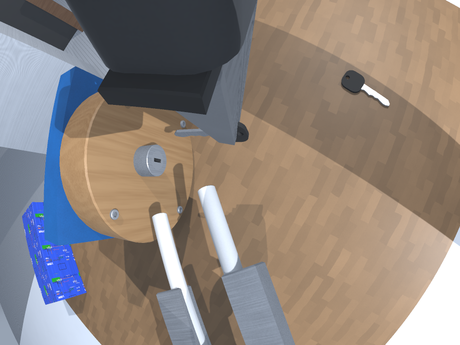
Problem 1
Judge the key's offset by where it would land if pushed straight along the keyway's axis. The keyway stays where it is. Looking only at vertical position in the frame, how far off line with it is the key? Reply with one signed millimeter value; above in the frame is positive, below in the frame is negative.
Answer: +17 mm
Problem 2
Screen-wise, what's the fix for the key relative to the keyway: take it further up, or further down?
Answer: Take it further down on the screen.
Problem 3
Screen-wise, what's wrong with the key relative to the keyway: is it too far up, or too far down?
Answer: It's too far up on the screen.
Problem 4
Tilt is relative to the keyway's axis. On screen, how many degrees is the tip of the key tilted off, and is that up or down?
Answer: 3°, up
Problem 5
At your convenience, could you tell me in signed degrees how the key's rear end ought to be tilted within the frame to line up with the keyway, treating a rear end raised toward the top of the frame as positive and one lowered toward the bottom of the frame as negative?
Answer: +3°
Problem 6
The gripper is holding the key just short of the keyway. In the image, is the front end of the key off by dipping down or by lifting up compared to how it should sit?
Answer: up
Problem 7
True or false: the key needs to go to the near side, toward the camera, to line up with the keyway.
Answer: True
